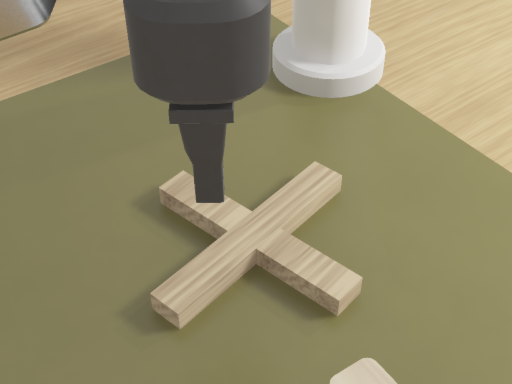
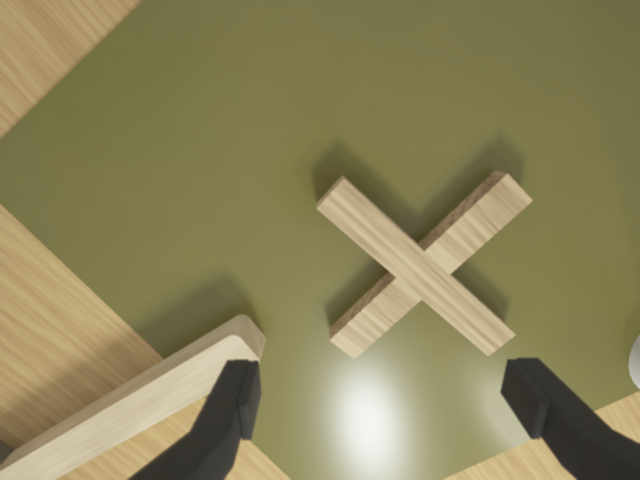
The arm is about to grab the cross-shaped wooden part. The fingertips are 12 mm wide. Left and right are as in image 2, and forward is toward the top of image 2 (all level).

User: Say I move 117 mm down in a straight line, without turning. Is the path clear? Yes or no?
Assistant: No
